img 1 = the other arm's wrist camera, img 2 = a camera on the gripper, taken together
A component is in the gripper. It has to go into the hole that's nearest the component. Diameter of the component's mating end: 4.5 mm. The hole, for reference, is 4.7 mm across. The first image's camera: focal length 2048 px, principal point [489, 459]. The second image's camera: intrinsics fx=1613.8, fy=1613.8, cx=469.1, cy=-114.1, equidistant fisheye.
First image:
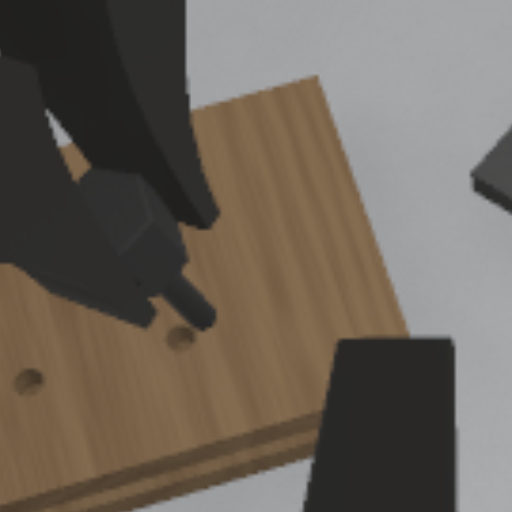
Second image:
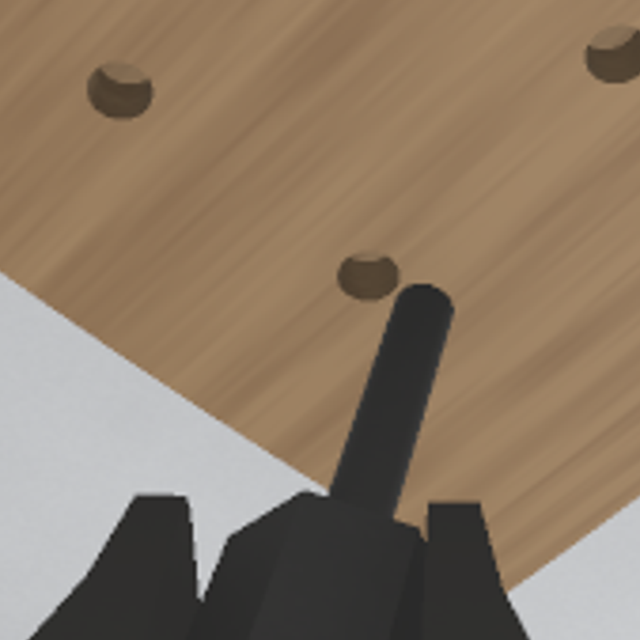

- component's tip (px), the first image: [202, 316]
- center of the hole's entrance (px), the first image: [180, 338]
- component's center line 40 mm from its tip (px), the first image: [112, 222]
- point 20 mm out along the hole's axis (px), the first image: [157, 270]
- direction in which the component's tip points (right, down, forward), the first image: [0.16, 0.24, 0.96]
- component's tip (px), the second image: [424, 307]
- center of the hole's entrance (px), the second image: [368, 276]
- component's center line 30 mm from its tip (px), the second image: [331, 596]
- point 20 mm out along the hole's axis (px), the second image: [376, 460]
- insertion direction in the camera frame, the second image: [-0.08, -0.39, 0.92]
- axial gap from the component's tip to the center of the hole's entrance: 2 mm
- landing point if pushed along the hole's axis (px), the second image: [423, 293]
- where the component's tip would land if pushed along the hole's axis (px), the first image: [204, 322]

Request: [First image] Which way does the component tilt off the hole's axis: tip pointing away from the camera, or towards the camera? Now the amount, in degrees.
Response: away, 8 degrees

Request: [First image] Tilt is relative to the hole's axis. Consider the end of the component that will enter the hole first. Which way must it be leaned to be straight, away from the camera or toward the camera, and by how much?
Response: Toward the camera, 8°

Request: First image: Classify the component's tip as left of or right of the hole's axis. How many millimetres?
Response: right, 4 mm

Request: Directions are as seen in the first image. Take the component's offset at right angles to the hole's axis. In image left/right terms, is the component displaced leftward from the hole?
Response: No

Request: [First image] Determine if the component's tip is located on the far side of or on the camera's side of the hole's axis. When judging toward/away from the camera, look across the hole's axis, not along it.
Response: far side

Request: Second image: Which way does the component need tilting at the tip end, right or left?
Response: Left
